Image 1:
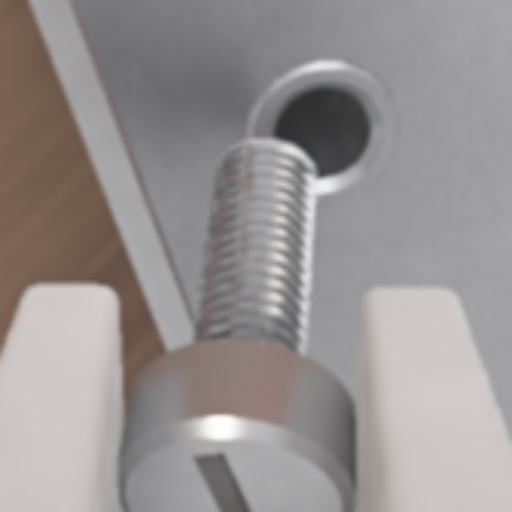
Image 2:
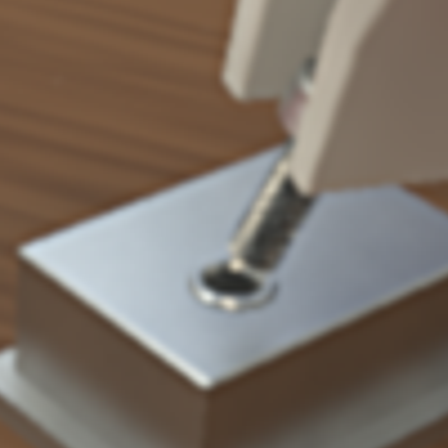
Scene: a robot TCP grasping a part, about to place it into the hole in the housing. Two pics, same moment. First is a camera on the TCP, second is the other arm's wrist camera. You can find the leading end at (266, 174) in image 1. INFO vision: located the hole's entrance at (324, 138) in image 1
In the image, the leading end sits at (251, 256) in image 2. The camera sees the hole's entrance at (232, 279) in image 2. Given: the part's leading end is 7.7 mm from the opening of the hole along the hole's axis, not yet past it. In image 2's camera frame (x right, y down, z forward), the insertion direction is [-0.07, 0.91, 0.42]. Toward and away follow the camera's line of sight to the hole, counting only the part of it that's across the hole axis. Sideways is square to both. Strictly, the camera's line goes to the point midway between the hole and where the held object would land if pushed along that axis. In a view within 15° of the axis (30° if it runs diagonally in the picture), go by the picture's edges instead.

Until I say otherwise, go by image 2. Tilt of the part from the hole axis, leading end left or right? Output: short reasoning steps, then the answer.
Leading end at (251, 256)
10 mm back along its center line: (282, 204)
If it were straight, that would be at (257, 195)
The difference has a component of 25.9 px right
At about 7.16 px/mm, that's 25.9 / 7.16 = 3.6 mm
Its tail end leans asin(3.6 / 10) = 21° that way, so its leading end points left
Answer: Left
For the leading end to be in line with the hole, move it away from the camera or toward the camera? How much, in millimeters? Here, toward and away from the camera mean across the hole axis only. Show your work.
Image 2: leading end at (251, 256), hole at (232, 279)
Image 1: leading end at (266, 174), hole at (324, 138)
Let g be the gap along the axis, d the offset away from image 2's camera, and s the offset to the right in image 2
s ≈ 2.4 mm
In image 2 it looks 3.4 mm out along the axis: 0.84 g + 0.54 d = 3.4
In image 1 it looks -5.3 mm across the axis (right is positive): 0.57 d - 0.82 s = -5.3
Solving: g = 7.8 mm, d = -5.8 mm
Answer: 5.8 mm away
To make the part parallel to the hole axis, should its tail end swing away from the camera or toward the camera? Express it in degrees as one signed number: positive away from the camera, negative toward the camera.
4
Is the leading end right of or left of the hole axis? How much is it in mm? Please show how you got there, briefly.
Leading end at (251, 256), hole at (232, 279)
Gap along the axis ≈ 7.7 mm
Pushed straight in, it lands at (247, 302)
Its miss has a component of 16.8 px right
Scale that way ≈ 6.92 px/mm
Offset = 16.8 / 6.92 = 2.4 mm
Answer: 2.4 mm right
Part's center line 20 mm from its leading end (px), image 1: (246, 369)
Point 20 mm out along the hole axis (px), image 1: (381, 247)
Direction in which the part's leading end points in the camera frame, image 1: [0.12, -0.70, 0.70]
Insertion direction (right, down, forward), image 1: [-0.10, -0.46, 0.88]
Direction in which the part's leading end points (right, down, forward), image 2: [-0.42, 0.79, 0.46]
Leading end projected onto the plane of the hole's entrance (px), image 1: (250, 136)
